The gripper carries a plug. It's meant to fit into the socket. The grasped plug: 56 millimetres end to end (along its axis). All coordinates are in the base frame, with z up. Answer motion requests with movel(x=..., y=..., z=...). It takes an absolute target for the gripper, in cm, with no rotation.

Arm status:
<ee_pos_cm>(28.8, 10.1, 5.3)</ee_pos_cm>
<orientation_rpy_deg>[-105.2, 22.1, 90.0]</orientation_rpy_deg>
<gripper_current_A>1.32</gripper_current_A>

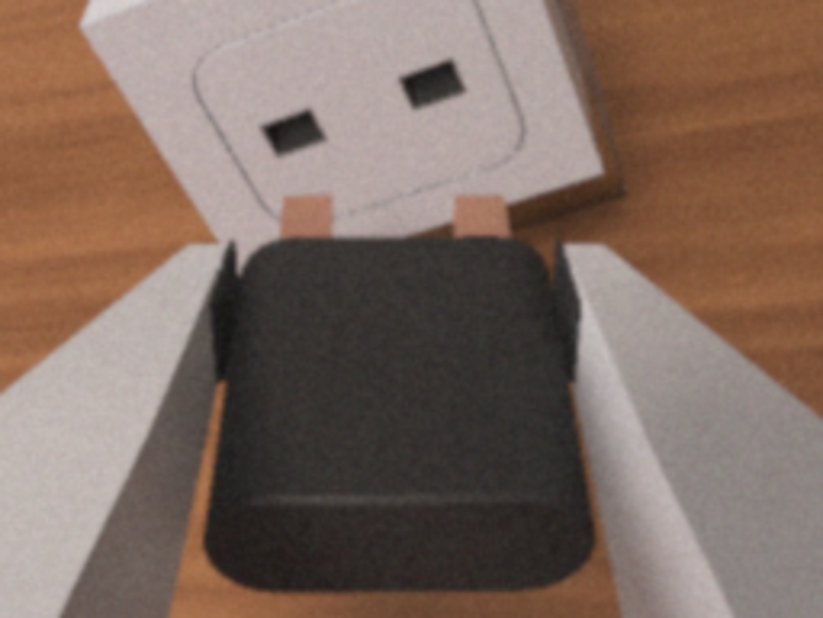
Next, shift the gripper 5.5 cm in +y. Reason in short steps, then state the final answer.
Now at (28.8, 10.1, 5.3)
Move by (0.0, 5.5, 0.0)
x: 28.8 + 0.0 = 28.8
y: 10.1 + 5.5 = 15.6
z: 5.3 + 0.0 = 5.3
Answer: movel(x=28.8, y=15.6, z=5.3)

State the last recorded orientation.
[-105.2, 22.1, 90.0]
